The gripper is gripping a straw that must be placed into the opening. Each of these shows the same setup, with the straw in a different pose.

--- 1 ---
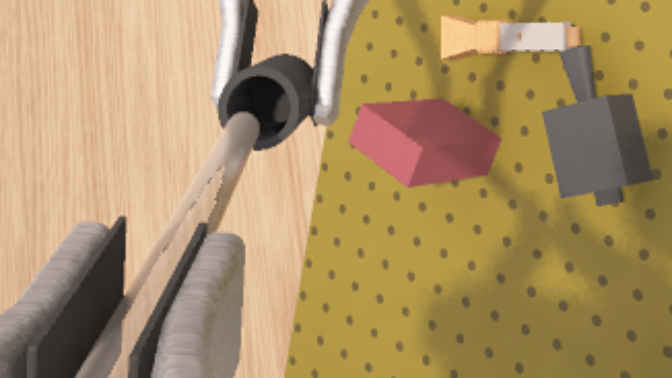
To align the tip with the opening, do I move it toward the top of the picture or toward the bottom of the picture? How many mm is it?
3.9 mm up
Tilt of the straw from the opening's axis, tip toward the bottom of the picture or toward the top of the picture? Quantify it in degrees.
4° up
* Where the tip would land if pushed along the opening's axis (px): (244, 128)

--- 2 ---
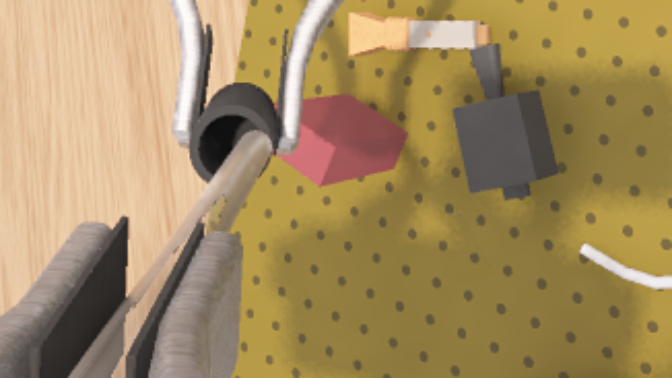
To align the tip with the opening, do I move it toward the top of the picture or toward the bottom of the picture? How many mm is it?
0.0 mm
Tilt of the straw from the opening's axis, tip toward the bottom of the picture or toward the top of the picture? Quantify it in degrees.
0°
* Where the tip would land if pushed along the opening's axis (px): (255, 146)

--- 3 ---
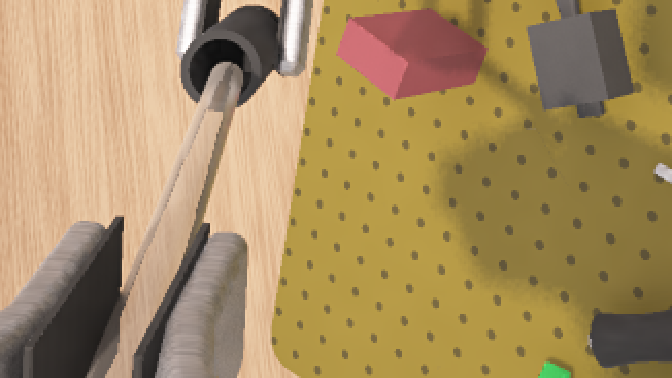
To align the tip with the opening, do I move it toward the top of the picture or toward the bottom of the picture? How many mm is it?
1.0 mm up
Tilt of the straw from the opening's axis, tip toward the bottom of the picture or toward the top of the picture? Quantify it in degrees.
3° up
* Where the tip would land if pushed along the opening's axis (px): (229, 75)

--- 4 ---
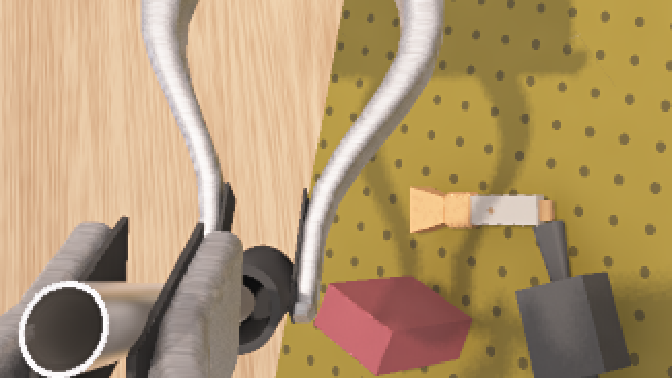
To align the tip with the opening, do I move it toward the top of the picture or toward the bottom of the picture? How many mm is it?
1.6 mm down
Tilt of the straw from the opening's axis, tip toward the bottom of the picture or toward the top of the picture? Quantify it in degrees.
7° down
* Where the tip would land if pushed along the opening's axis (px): (239, 300)

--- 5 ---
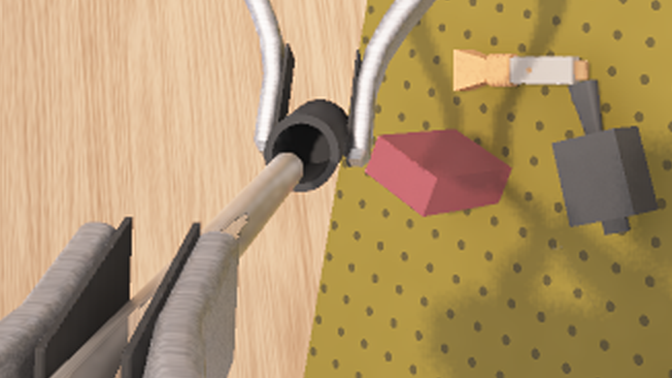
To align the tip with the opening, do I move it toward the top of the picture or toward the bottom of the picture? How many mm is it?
0.0 mm
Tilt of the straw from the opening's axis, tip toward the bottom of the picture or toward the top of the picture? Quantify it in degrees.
0°
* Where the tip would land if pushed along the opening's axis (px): (301, 153)
